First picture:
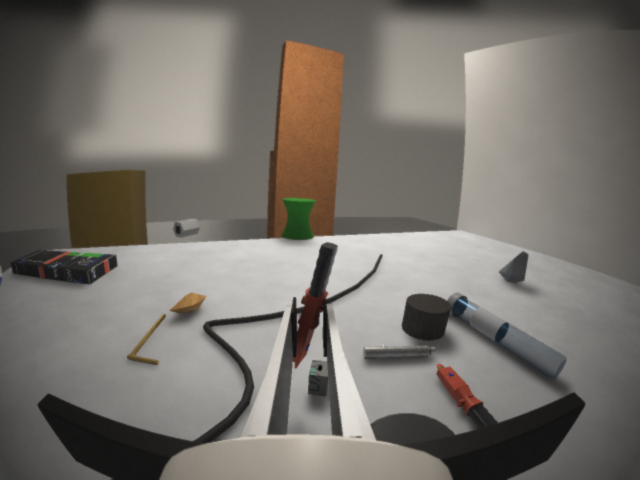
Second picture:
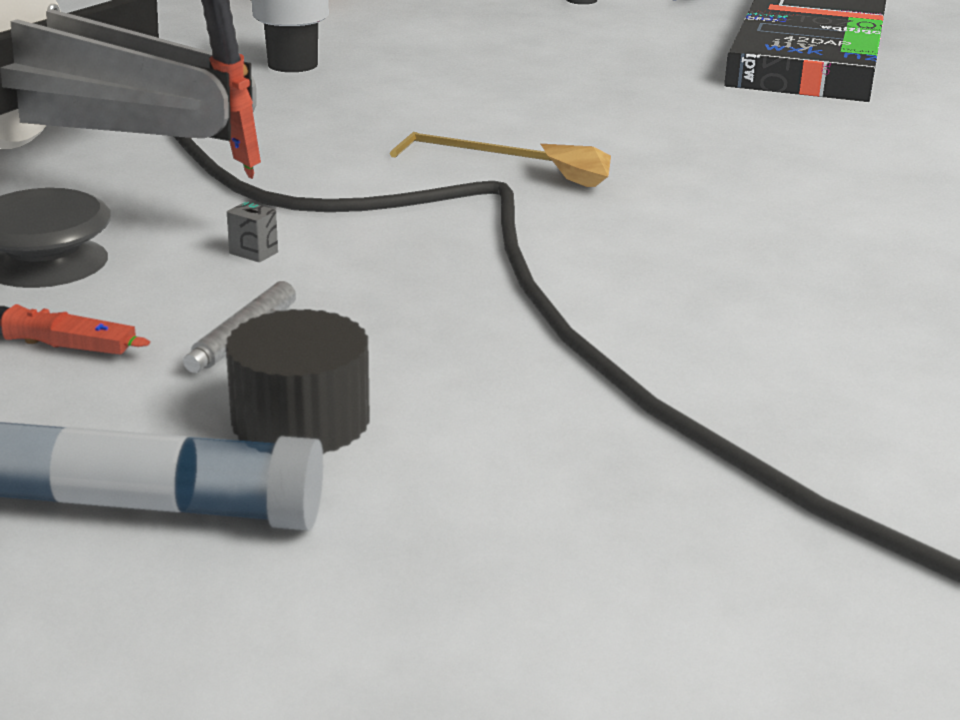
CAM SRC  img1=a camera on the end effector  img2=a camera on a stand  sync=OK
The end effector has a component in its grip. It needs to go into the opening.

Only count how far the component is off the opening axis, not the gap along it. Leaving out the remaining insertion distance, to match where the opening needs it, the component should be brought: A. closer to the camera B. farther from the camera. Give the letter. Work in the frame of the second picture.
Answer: A

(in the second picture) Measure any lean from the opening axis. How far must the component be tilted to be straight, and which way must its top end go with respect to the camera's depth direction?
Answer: 9 degrees, top end away from the camera

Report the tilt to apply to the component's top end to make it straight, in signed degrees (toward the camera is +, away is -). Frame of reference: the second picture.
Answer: -9°

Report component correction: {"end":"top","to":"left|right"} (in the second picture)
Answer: {"end":"top","to":"right"}

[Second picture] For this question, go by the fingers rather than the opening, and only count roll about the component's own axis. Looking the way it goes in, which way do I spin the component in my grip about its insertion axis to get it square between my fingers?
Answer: Counterclockwise

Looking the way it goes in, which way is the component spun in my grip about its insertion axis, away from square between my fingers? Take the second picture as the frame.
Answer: Clockwise
